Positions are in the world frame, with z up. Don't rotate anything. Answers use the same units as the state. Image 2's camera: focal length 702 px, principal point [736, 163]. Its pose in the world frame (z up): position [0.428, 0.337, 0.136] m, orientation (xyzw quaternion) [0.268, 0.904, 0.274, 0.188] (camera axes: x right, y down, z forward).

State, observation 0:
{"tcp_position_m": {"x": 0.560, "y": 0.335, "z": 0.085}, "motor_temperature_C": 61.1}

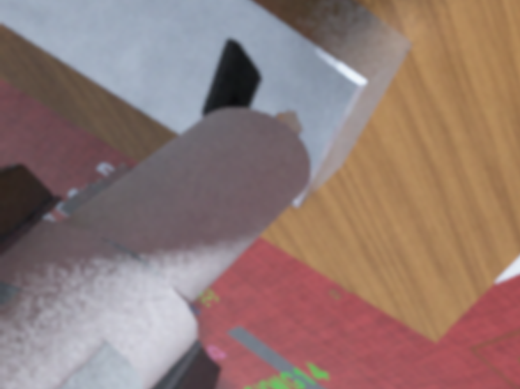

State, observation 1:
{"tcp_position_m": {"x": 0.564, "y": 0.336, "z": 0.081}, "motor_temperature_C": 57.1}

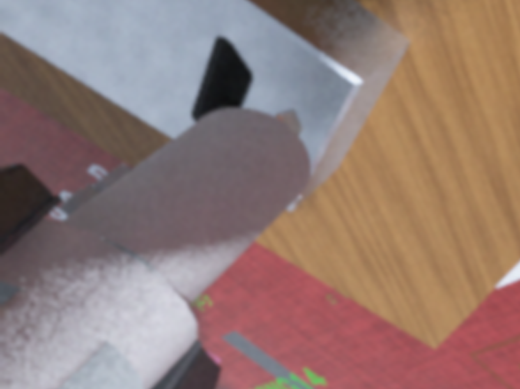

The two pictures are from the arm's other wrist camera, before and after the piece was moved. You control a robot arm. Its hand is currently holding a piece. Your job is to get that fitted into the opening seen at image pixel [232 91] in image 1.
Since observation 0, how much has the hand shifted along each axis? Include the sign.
{"x": 0.004, "y": 0.001, "z": -0.004}
